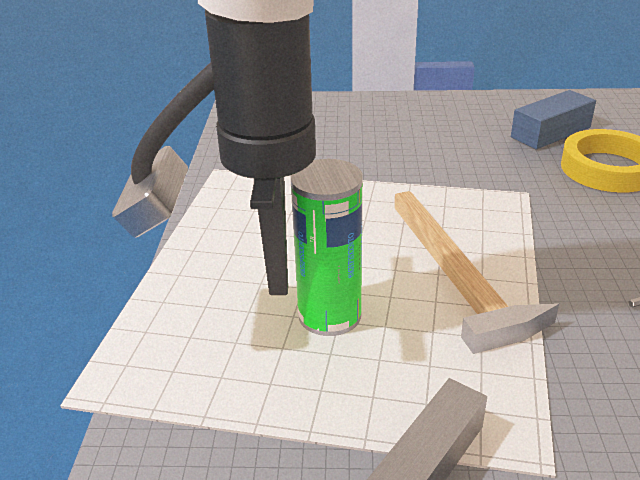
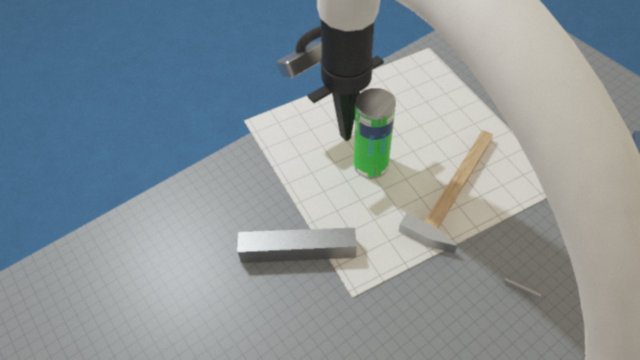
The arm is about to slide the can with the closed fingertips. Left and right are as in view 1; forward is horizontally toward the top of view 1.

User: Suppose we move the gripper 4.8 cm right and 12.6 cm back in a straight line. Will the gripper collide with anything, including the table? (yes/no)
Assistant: no
